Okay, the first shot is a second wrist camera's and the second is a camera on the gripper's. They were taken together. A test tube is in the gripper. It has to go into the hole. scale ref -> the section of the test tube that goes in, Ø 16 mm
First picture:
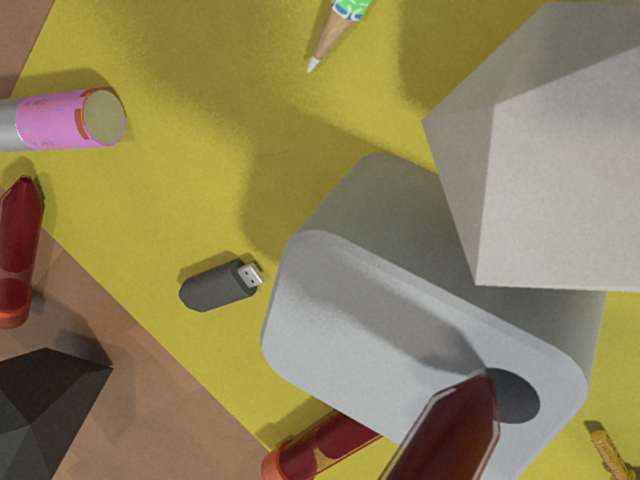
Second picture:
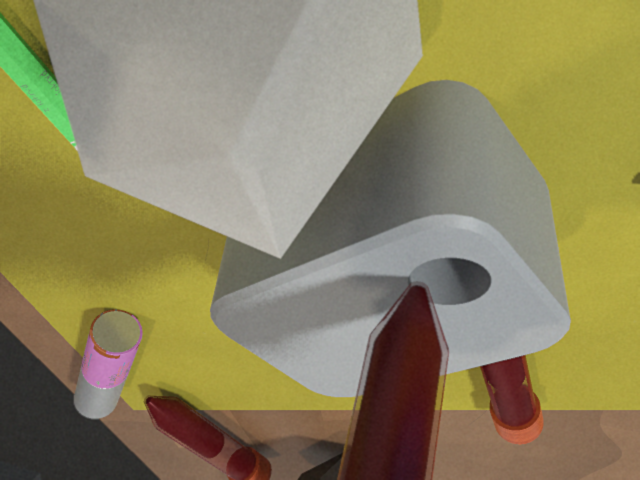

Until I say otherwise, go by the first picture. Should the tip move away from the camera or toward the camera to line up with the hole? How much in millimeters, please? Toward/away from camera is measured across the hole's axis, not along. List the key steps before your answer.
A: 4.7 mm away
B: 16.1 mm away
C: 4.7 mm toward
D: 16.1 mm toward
The first picture: tip at [485, 380], hole at [501, 396]
The second picture: tip at [418, 286], hole at [449, 282]
Let g be the gap along the axis, d the offset away from the first picture's camera, and s the offset to the right in the first picture
s ≈ -4.3 mm
In the first picture it looks -2.0 mm out along the axis: 0.74 g + 0.68 d + 0.01 s = -2.0
In the second picture it looks -6.3 mm across the axis (right is positive): 0.63 d + 0.78 s = -6.3
Solving: g = 1.7 mm, d = -4.7 mm
So: A
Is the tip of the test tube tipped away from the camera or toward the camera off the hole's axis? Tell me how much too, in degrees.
away, 6 deg
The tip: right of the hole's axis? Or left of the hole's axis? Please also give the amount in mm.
left, 4.3 mm
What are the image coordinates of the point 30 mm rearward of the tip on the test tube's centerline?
[433, 472]
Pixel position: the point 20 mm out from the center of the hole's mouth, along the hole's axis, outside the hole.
[478, 464]
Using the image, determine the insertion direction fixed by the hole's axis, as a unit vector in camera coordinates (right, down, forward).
[0.43, -0.53, 0.73]
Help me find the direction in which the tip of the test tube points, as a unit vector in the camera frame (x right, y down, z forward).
[0.52, -0.42, 0.75]
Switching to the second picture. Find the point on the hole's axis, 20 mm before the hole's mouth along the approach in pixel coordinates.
[452, 367]
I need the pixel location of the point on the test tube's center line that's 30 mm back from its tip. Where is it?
[395, 420]
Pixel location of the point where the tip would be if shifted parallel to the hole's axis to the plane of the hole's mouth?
[418, 280]
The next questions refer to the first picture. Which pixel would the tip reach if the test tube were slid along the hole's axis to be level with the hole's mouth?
[487, 375]
